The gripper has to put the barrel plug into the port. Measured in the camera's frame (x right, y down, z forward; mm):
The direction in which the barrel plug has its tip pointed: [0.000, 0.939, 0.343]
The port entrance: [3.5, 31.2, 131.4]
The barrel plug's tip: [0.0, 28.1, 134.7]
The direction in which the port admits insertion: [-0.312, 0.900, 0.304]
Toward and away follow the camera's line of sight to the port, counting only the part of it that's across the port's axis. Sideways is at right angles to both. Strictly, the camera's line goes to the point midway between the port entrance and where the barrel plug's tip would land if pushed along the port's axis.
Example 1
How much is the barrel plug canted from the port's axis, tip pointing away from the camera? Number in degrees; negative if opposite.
5.2

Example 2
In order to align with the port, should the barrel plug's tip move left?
No

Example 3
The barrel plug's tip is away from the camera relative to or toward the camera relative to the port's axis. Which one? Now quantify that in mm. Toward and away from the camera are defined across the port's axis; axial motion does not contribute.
Away, 3.2 mm

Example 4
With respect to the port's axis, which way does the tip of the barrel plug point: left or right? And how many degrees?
Right, 17.5 degrees
